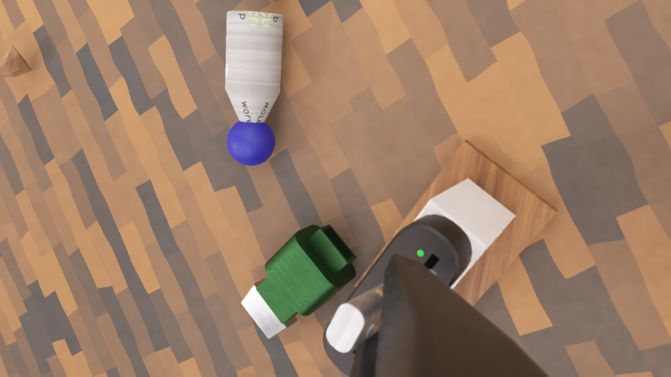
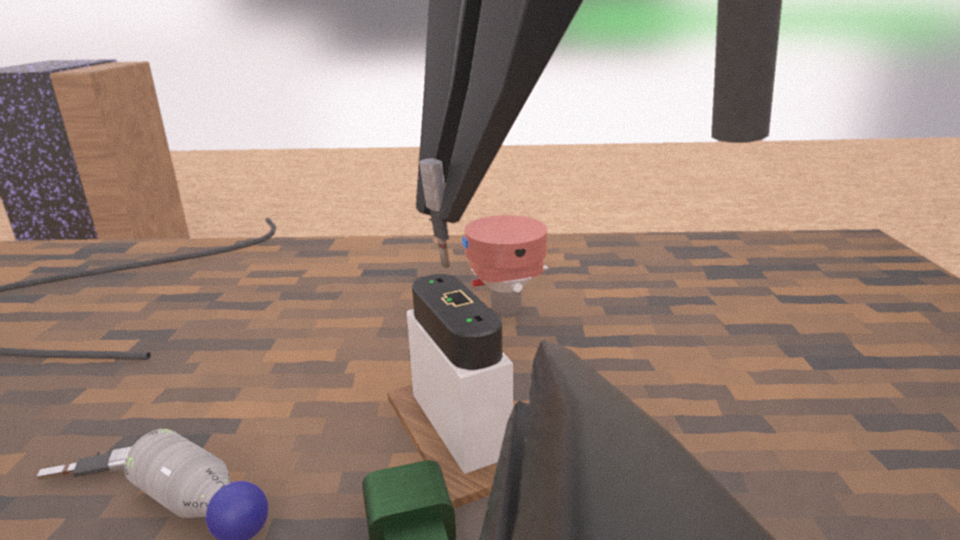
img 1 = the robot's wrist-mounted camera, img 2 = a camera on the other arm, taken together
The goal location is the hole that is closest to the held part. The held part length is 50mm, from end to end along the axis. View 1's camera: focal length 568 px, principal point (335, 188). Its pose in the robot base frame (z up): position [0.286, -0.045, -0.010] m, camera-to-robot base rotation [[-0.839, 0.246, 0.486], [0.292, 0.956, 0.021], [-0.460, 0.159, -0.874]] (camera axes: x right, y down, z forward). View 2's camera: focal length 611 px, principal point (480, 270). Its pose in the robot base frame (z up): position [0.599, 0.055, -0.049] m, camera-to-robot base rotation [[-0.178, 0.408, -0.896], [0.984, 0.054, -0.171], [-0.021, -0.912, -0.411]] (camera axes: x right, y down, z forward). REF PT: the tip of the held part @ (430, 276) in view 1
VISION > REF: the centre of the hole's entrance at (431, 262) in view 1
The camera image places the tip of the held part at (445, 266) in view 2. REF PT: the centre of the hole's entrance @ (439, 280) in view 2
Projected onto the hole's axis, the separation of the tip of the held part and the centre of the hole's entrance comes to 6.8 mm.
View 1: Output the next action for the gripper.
Swing the held part's tail end 4° right and 4° down in the image, pivoting on its tip. Twist it 9° clockwise, as seen from its tail end. Shift the held part 2.0 mm left and 2.3 mm up in the image. Then guide it straight in.

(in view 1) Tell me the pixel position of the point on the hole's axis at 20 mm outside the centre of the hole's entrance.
(408, 282)

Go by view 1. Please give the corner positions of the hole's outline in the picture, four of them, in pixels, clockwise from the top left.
(432, 253), (439, 259), (430, 270), (423, 264)

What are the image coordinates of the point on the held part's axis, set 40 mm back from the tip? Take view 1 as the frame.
(365, 315)

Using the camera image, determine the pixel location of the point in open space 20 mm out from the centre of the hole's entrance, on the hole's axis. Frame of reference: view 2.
(437, 240)

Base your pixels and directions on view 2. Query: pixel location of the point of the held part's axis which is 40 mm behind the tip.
(433, 183)

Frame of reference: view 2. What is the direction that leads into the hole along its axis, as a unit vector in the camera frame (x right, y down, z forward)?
[0.02, 0.91, 0.41]

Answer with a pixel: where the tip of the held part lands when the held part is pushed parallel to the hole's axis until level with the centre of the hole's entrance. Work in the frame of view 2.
(446, 279)

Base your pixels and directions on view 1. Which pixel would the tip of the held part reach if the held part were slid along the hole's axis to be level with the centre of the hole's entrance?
(437, 270)
